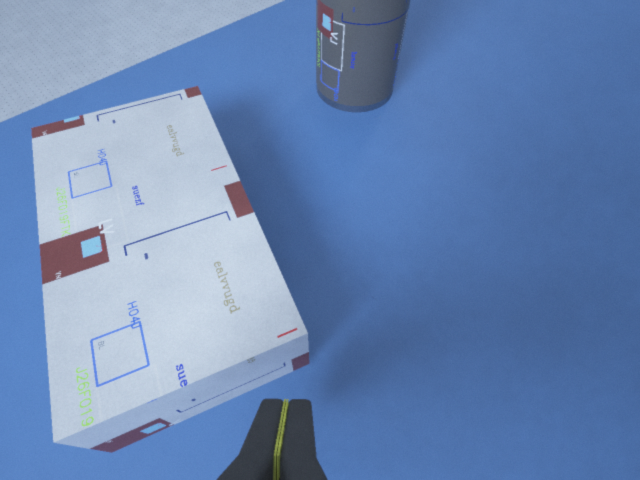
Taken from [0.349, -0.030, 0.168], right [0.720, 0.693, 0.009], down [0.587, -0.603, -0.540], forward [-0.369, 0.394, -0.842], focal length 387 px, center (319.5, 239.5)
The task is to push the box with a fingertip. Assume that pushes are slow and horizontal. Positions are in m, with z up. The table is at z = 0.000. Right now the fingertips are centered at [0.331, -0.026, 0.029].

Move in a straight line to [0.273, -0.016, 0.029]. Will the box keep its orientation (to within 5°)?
Yes.
